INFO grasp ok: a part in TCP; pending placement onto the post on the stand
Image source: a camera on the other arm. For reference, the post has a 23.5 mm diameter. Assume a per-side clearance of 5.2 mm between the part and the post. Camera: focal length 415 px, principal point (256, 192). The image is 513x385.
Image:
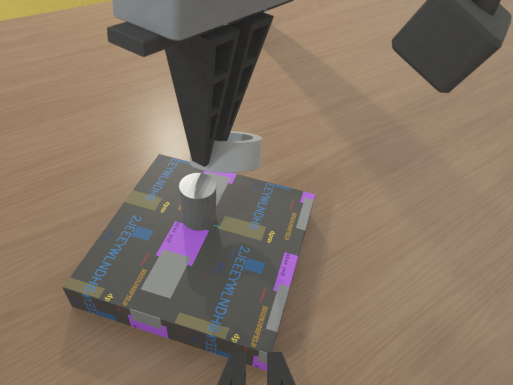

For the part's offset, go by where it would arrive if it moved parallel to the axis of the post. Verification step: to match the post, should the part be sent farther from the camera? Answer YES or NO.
NO

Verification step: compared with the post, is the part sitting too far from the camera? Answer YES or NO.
YES

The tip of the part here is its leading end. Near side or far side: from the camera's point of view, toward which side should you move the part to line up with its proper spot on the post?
Near side

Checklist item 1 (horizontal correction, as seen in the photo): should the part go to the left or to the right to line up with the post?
Left

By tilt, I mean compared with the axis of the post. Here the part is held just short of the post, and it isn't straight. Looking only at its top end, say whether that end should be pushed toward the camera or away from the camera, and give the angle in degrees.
Toward the camera, 29.4°

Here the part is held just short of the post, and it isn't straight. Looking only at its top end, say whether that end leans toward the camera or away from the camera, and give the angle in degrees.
Away from the camera, 29.4°

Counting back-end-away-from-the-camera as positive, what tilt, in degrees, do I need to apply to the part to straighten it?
-29.4 degrees
